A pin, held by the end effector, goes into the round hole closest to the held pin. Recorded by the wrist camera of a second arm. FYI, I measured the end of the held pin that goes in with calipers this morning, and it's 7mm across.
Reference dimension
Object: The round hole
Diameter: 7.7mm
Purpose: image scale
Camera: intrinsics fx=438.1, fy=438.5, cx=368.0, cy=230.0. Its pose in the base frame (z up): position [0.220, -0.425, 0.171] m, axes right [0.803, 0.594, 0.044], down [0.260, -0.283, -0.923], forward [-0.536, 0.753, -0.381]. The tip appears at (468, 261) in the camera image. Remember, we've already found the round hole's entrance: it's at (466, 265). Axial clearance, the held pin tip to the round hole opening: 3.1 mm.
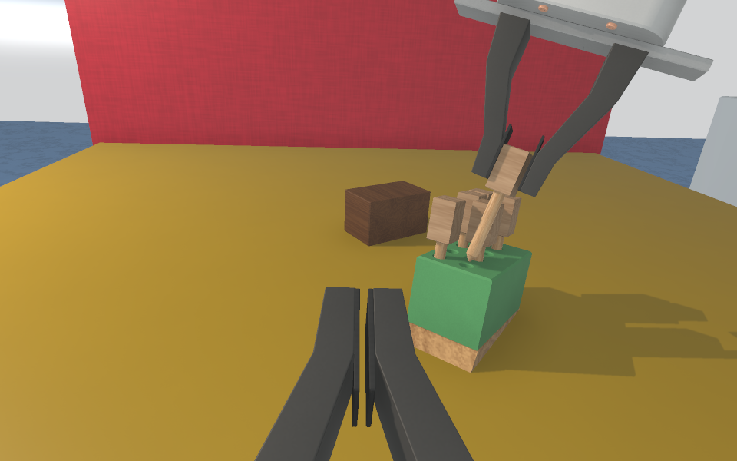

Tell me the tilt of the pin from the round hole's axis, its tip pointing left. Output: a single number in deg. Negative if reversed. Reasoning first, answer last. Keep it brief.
Tip at (468, 261)
50 mm back along its center line: (504, 182)
If it were straight, that would be at (485, 178)
The difference has a component of 19.6 px right
At about 1.82 px/mm, that's 19.6 / 1.82 = 10.8 mm
Its tail end leans asin(10.8 / 50) = 12° that way, so its tip points left
Final answer: +12
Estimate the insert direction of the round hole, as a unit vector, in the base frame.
[0.00, -0.14, -0.99]
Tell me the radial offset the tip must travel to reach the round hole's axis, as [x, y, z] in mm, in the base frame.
[-1.1, 0.1, 0.0]
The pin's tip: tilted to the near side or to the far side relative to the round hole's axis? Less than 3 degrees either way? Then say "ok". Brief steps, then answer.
If it were straight, the pin would be seen about 72° from end-on
It's seen about 80° from end-on
Its tail end leans 80 - 72 = 8° to the far side, so its tip points to the near side
Final answer: near side
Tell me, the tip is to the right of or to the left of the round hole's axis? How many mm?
right, 1.1 mm
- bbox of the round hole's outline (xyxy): [459, 262, 472, 267]
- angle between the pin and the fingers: 0 degrees
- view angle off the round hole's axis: 72 degrees
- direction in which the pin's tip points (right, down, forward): [-0.36, 0.91, 0.19]
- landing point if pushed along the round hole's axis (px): (468, 265)
